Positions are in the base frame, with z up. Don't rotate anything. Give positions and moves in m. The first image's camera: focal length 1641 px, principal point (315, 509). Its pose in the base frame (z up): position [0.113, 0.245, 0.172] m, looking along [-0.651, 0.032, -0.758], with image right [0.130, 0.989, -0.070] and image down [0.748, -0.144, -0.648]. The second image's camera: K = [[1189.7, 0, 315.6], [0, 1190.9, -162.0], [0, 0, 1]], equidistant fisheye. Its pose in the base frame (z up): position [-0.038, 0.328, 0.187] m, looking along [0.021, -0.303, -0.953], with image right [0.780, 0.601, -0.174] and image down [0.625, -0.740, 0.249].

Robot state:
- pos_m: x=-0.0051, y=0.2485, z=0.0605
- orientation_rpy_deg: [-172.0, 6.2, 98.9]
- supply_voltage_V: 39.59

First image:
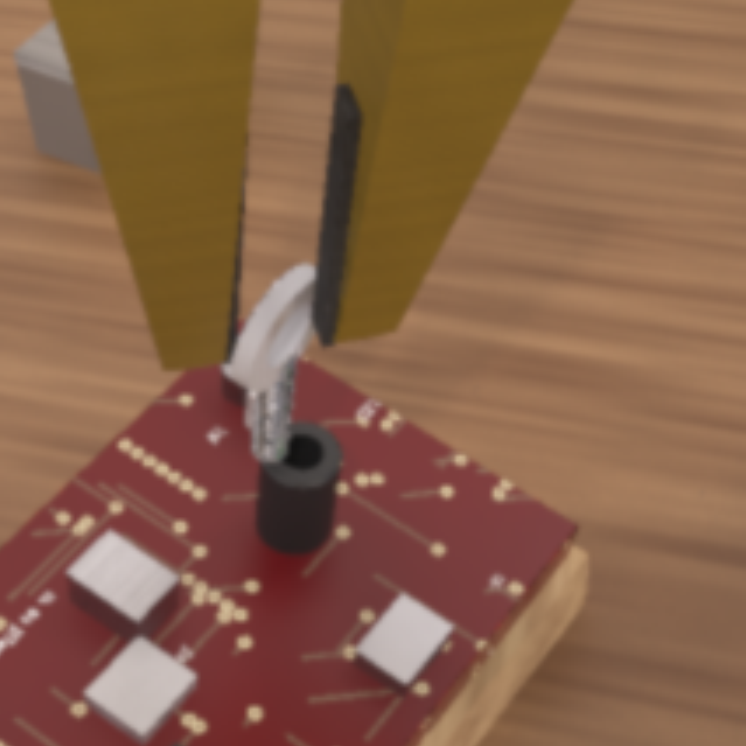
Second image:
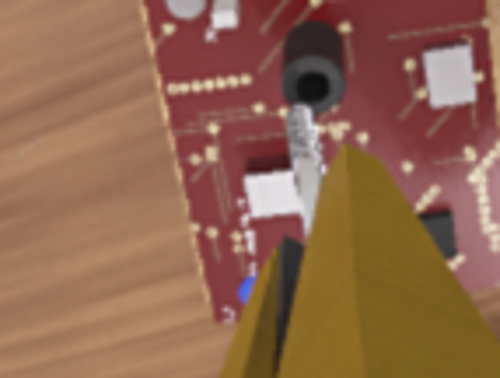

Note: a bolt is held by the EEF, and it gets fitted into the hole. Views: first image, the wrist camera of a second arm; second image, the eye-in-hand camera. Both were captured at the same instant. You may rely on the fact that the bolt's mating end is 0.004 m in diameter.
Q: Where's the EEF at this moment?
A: x=-0.0051, y=0.2485, z=0.0605

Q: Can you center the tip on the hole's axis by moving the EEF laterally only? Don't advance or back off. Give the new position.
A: x=-0.0058, y=0.2523, z=0.0601
